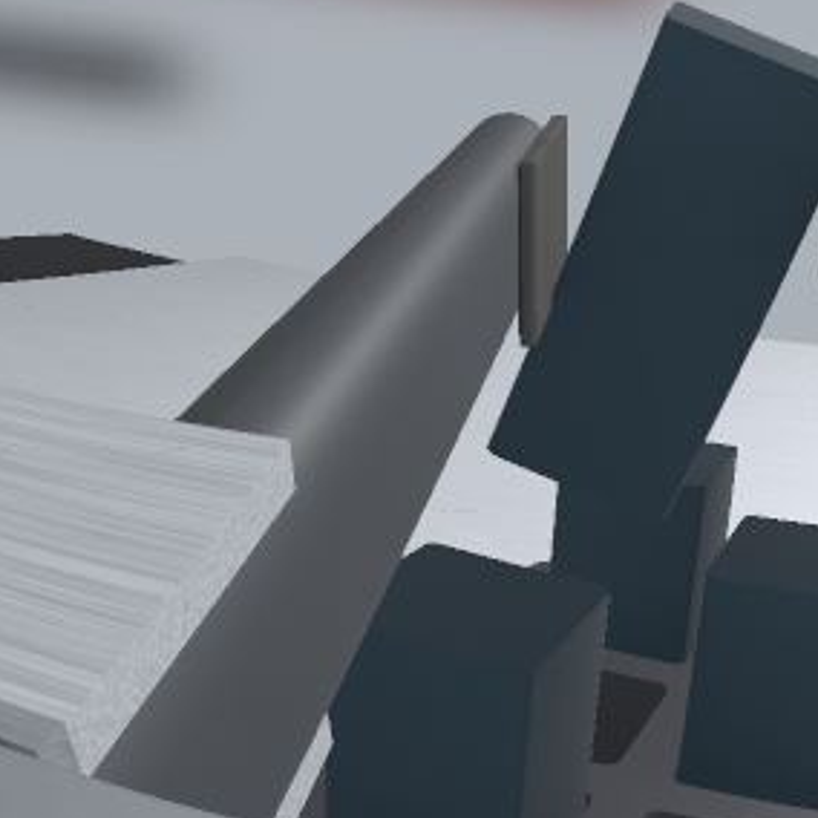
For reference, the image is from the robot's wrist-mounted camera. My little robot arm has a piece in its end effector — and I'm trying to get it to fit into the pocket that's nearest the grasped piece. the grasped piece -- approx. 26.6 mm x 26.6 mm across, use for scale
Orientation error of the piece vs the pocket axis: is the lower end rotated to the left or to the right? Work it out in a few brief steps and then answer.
Lower end at (588,444)
50 mm back along its center line: (722,143)
If it were straight, that would be at (618,110)
The difference has a component of 102.4 px to the right
At about 7.17 px/mm, that's 102.4 / 7.17 = 14.3 mm
Its back end leans asin(14.3 / 50) = 17° that way, so its lower end points to the left
=> left

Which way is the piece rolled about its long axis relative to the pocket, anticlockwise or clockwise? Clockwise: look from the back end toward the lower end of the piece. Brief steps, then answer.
Across its lower end, its midline runs from (505,409) to (671,477)
Matched to the pocket, that would run from (513,401) to (666,487)
So it's rolled about 15° anticlockwise
=> anticlockwise

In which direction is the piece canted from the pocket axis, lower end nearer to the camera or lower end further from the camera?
further

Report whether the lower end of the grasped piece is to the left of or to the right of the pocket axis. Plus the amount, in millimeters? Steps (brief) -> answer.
Lower end at (588,444), pocket at (562,703)
Gap along the axis ≈ 46.6 mm
Pushed straight in, it lands at (562,706)
Its miss has a component of 0.8 px to the right
Scale that way ≈ 6.31 px/mm
Offset = 0.8 / 6.31 = 0.1 mm
=> 0.1 mm right

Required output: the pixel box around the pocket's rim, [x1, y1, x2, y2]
[442, 647, 671, 767]

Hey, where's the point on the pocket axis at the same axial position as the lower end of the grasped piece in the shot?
(587,442)
